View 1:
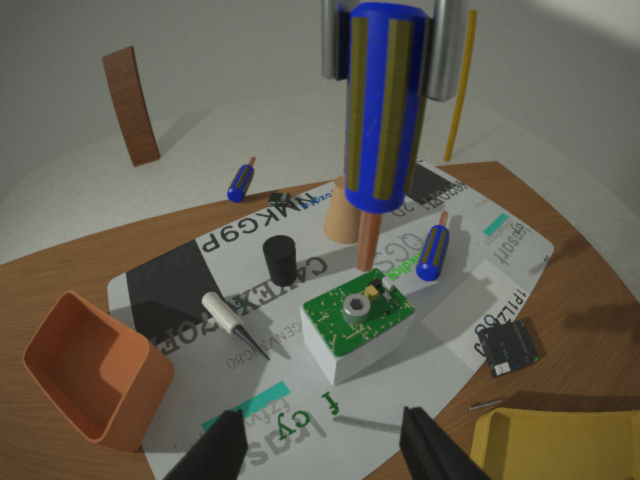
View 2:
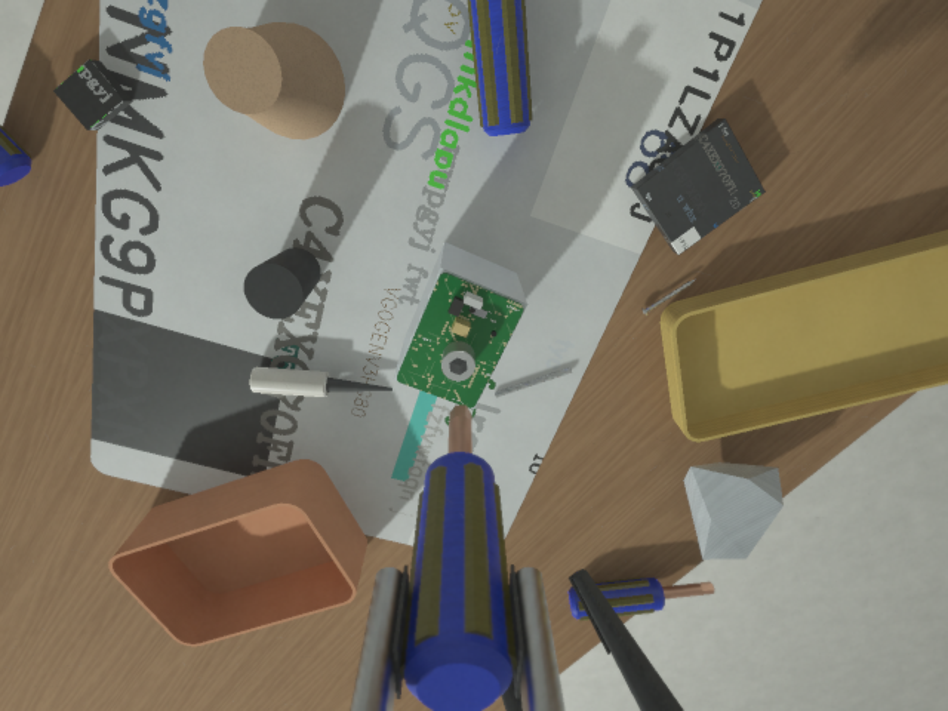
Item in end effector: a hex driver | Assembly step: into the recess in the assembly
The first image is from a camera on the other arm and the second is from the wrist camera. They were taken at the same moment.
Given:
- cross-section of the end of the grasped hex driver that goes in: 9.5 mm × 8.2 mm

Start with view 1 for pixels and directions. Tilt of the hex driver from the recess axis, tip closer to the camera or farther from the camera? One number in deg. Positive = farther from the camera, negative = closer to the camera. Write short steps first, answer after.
Tip at (364, 266)
50 mm back along its center line: (376, 183)
If it were straight, that would be at (376, 183)
The difference has a component of 0.5 px closer to the camera
At about 1.3 px/mm, that's 0.5 / 1.3 = 0.4 mm
Its rear end leans asin(0.4 / 50) = 0° that way
Final answer: 0
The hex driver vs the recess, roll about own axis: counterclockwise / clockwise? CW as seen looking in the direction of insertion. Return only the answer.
counterclockwise
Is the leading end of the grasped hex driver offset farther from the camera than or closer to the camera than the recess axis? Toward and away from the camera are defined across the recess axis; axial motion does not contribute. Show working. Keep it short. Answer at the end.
View 1: tip at (364, 266), recess at (357, 304)
View 2: tip at (460, 412), recess at (458, 366)
Let g be the gap along the axis, d the offset away from view 1's camera, and s the offset to the right in view 1
s ≈ 0.2 mm
In view 1 it looks 19.9 mm out along the axis: 0.55 g + 0.83 d = 19.9
In view 2 it looks 20.1 mm out along the axis: 0.44 g - 0.82 d - 0.37 s = 20.1
Solving: g = 40.5 mm, d = -2.9 mm
Final answer: closer
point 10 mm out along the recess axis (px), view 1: (358, 295)
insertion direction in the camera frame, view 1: [0.01, 0.72, 0.69]
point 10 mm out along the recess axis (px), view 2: (458, 375)
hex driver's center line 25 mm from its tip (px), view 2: (460, 446)
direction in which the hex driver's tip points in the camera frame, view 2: [-0.02, -0.43, 0.90]
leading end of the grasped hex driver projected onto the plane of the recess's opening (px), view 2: (460, 371)
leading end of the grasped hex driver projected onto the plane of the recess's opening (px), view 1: (356, 307)
